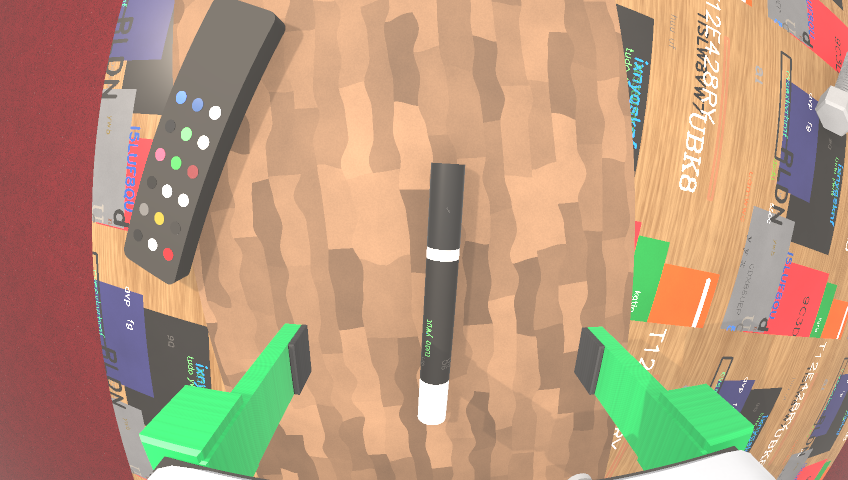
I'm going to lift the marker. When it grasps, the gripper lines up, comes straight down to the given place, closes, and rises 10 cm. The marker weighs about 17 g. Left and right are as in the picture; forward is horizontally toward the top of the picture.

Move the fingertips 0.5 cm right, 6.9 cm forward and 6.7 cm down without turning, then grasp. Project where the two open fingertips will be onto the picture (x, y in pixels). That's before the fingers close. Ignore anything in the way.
(349, 150) and (545, 156)

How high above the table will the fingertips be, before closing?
0.7 cm

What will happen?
It's held firmly, and lifts cleanly.

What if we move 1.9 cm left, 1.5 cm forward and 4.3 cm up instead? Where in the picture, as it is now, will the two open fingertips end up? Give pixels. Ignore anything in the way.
(193, 364) and (574, 379)

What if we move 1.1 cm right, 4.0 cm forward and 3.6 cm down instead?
(351, 219) and (578, 224)

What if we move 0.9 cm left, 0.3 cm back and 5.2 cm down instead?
(320, 303) and (520, 307)

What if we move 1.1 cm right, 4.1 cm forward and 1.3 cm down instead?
(339, 226) and (602, 232)

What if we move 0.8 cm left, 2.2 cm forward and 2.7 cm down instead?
(304, 266) and (542, 271)

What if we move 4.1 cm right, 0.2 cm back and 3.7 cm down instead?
(426, 315) and (626, 312)

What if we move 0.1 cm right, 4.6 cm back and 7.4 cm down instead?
(353, 362) and (521, 363)

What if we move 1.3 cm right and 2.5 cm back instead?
(352, 408) and (597, 403)
